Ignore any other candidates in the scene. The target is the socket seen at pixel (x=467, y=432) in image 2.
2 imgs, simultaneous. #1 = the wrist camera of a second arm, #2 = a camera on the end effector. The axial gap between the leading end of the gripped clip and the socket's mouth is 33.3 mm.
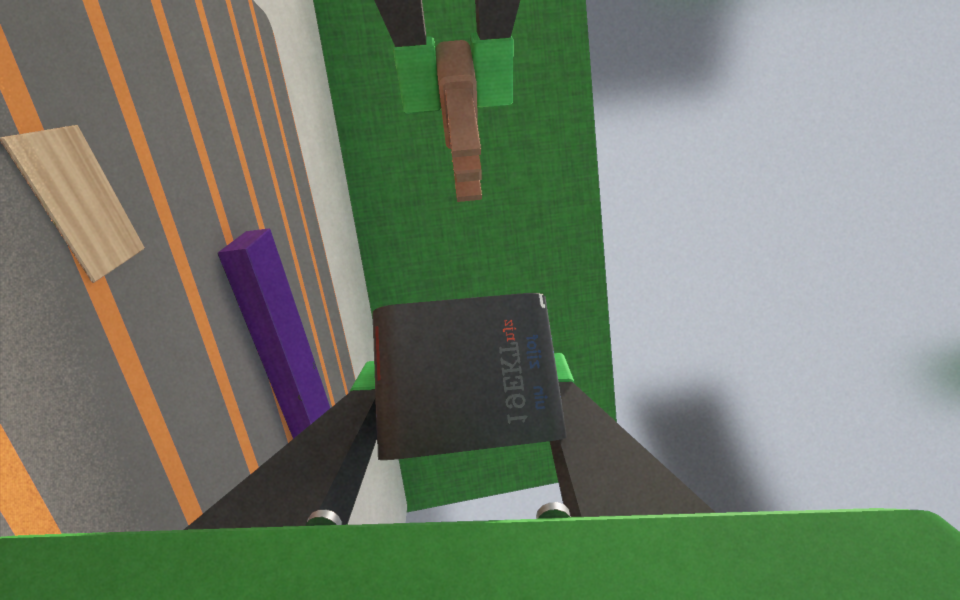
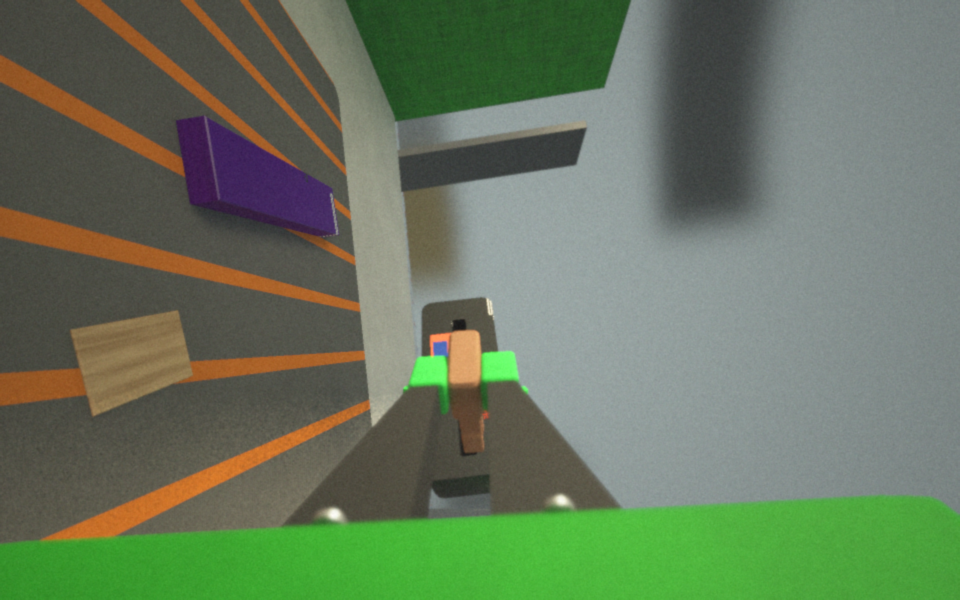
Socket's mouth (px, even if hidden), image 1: [462, 317]
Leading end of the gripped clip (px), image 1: [468, 177]
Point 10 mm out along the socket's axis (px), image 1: [458, 281]
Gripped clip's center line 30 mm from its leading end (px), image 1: [457, 100]
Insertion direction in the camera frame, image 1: [0.11, 0.96, -0.26]
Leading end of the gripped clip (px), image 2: [474, 430]
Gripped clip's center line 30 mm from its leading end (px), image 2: [466, 375]
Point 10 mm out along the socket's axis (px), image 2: [465, 423]
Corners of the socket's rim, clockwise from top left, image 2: [457, 411], [473, 409], [477, 454], [459, 456]
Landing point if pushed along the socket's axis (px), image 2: [479, 459]
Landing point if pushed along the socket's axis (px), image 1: [482, 304]
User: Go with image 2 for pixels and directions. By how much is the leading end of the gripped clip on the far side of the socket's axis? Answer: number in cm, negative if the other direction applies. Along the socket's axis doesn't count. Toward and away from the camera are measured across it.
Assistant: -1.27
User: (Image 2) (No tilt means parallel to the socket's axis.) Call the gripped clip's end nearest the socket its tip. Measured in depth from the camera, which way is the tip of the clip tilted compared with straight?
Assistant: Toward the camera
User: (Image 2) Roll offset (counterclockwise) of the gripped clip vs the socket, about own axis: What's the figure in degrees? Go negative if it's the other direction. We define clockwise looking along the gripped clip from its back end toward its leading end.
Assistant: -3.3
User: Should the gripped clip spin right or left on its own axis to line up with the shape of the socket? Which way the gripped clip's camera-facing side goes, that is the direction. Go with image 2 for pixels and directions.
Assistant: Right
